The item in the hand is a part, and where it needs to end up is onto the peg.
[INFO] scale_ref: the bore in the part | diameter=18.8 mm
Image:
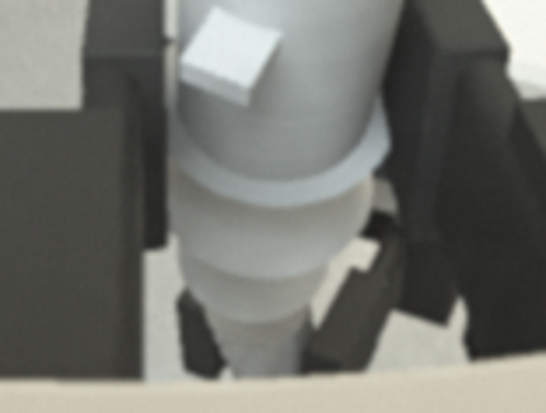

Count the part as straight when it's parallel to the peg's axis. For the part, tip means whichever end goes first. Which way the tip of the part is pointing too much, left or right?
It points too much to the left.

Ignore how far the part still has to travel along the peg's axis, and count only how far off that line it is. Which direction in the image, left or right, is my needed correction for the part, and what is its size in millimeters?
Left, 2 mm

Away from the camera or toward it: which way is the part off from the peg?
toward
